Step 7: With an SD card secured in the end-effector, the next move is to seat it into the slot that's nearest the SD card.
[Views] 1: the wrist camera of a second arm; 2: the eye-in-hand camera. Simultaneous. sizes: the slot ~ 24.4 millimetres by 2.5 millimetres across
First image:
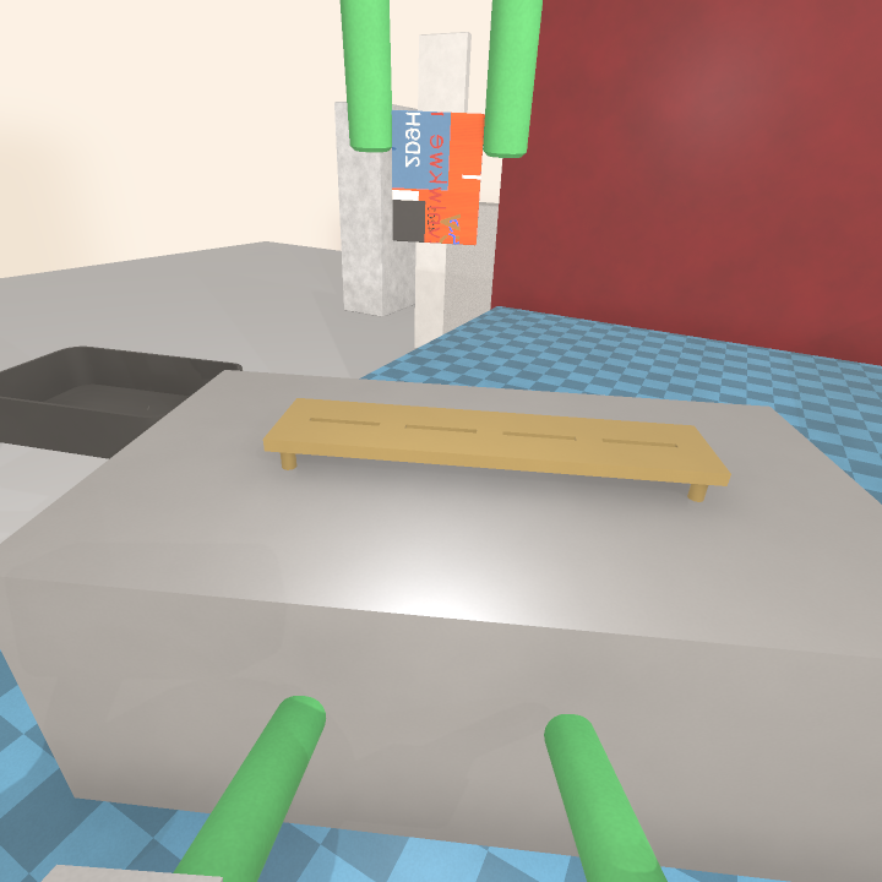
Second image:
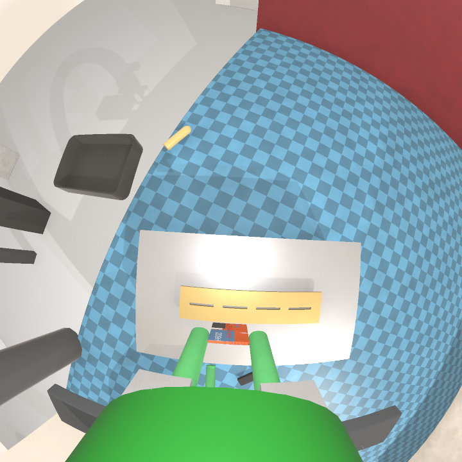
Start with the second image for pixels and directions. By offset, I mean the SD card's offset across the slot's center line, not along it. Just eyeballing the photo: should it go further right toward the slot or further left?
It should go further right.

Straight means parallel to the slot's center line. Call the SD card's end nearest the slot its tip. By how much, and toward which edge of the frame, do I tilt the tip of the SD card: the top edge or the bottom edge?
2° toward the bottom edge
